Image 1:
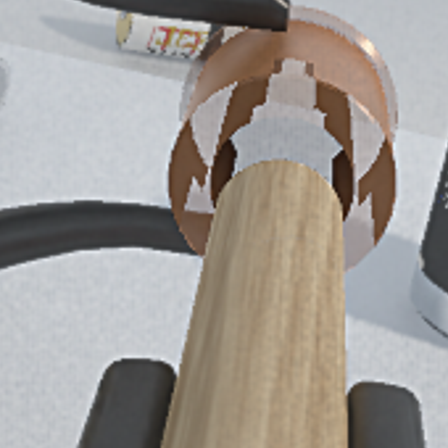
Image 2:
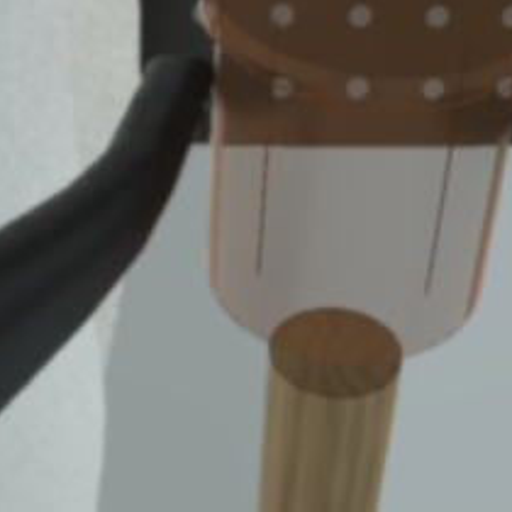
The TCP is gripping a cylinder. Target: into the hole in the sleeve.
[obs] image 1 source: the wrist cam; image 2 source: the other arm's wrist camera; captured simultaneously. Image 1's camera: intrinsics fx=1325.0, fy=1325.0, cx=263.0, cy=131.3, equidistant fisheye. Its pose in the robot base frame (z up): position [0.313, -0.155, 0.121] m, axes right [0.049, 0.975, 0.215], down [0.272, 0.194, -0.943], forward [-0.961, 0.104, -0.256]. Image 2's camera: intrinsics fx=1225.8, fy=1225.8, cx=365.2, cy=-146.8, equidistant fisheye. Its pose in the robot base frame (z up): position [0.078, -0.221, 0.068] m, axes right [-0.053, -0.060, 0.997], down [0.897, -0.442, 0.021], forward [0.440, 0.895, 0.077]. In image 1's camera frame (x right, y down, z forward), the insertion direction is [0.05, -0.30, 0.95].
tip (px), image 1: (278, 220)
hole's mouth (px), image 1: (281, 186)
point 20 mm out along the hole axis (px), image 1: (275, 252)
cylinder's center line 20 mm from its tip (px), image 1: (270, 296)
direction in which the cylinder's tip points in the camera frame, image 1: [0.05, -0.30, 0.95]
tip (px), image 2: (335, 351)
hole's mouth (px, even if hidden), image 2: (343, 270)
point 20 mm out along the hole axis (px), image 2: (327, 406)
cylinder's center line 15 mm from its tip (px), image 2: (324, 444)
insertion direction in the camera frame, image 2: [0.10, -0.93, -0.36]
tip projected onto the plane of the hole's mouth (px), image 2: (345, 270)
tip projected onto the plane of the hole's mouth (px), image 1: (282, 185)

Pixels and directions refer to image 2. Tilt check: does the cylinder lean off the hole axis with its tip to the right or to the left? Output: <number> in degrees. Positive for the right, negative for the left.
0

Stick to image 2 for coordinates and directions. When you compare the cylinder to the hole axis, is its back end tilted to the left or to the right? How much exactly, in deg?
0 degrees
